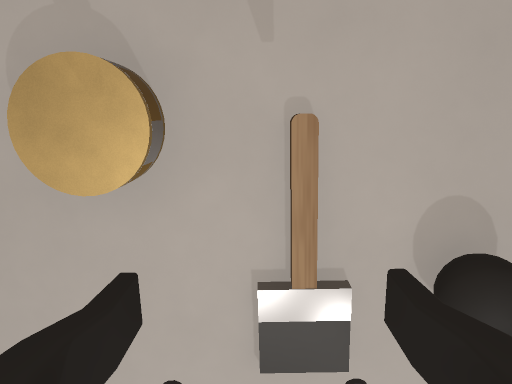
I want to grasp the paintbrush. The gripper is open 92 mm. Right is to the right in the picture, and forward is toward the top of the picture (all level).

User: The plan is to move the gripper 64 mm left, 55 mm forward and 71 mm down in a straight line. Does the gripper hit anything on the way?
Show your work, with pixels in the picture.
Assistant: Path of the gripper's tip: (262, 298) to (144, 138)
Height above the table: 126 mm to 54 mm
Nothing is in the way.
Answer: No
